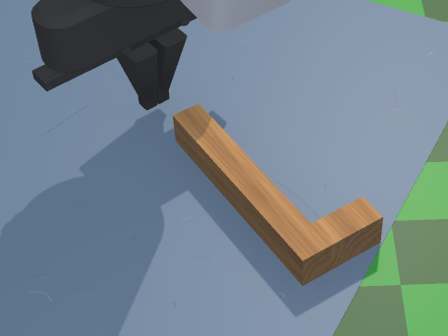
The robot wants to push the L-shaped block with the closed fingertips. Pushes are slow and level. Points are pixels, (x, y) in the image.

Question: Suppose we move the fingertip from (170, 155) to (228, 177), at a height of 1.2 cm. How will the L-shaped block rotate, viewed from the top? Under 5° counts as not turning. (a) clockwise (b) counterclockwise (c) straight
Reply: a
